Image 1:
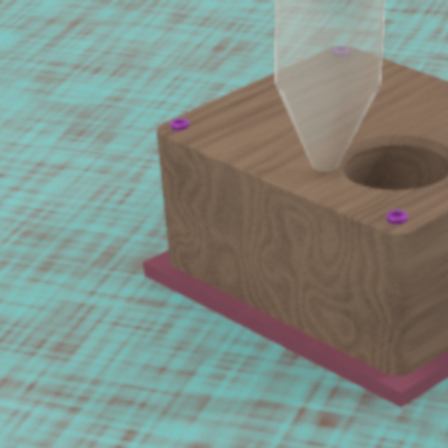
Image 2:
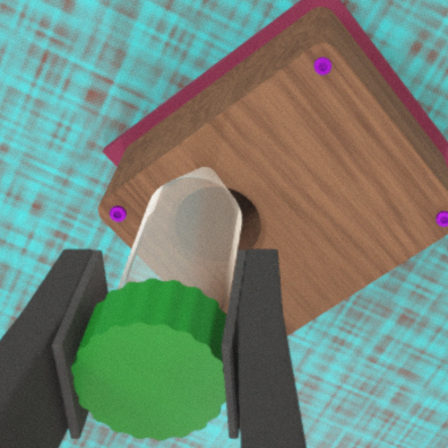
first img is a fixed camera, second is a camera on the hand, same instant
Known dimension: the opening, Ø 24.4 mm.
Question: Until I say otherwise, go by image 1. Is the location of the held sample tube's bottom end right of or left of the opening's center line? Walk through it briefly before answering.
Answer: Tip at [324, 165], opening at [396, 161]
Gap along the axis ≈ 1.9 mm
Pushed straight in, it lands at [325, 173]
Its miss has a component of 72.0 px left
Scale that way ≈ 4.35 px/mm
Offset = 72.0 / 4.35 = 16.6 mm
Final answer: left
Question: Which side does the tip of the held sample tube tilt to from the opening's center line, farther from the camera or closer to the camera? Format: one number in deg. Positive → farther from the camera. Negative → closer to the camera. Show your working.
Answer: Tip at [324, 165]
30 mm back along its center line: [328, 42]
If it were straight, that would be at [320, 41]
The difference has a component of 0.8 px closer to the camera
At about 1.84 px/mm, that's 0.8 / 1.84 = 0.4 mm
Its tail end leans asin(0.4 / 30) = 1° that way, so its tip points farther from the camera
Final answer: 1
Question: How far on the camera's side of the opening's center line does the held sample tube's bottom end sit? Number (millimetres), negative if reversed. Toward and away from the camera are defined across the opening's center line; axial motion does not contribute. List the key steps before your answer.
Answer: Image 1: tip at [324, 165], opening at [396, 161]
Image 2: tip at [205, 176], opening at [217, 227]
Let g be the gap along the axis, d the offset away from image 1's camera, and s the offset to the right in image 1
s ≈ -16.5 mm
In image 1 it looks -0.6 mm out along the axis: 0.89 g + 0.45 d + 0.01 s = -0.6
In image 2 it looks -5.7 mm across the axis (right is positive): 1.0 d + 0.06 s = -5.7
Solving: g = 1.9 mm, d = -4.7 mm
Final answer: 4.7
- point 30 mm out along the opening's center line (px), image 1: [395, 38]
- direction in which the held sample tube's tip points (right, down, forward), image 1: [-0.03, 0.80, 0.60]
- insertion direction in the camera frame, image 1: [0.03, 0.81, 0.59]
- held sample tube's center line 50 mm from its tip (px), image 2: [175, 289]
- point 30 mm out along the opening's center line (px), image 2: [205, 287]
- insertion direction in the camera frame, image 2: [-0.02, -0.42, 0.91]
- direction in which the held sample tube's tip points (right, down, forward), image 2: [0.00, -0.47, 0.88]
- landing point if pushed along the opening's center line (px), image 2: [206, 173]
